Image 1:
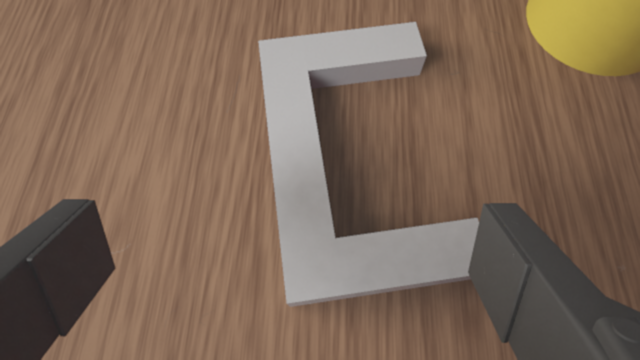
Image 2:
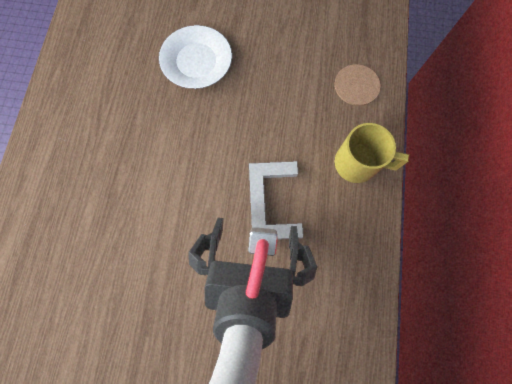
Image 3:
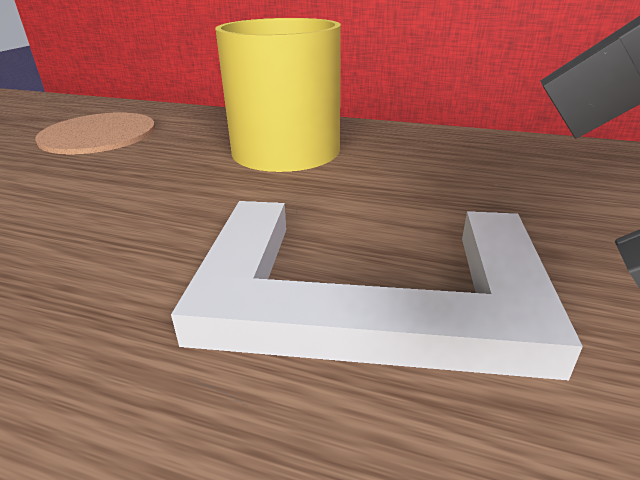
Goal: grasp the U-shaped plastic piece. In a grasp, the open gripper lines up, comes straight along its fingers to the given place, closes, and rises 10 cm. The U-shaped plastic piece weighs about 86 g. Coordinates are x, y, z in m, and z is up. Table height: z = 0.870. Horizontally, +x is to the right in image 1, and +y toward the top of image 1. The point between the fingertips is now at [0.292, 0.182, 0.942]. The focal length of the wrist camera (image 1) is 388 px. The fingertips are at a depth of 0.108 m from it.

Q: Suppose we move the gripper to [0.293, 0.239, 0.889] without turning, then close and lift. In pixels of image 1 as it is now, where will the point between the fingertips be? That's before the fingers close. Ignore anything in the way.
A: [304, 143]

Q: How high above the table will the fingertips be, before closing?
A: 0.019 m

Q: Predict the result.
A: It's held firmly, and lifts cleanly.

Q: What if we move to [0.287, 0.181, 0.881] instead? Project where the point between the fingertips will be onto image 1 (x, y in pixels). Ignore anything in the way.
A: [289, 276]

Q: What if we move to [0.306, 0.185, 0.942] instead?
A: [340, 227]

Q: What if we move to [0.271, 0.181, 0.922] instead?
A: [231, 254]

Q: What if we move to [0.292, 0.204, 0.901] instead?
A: [299, 208]

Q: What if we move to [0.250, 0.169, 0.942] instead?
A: [131, 284]

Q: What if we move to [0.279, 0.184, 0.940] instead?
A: [244, 230]

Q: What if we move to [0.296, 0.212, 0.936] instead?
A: [308, 149]

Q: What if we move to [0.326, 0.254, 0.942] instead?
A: [394, 36]
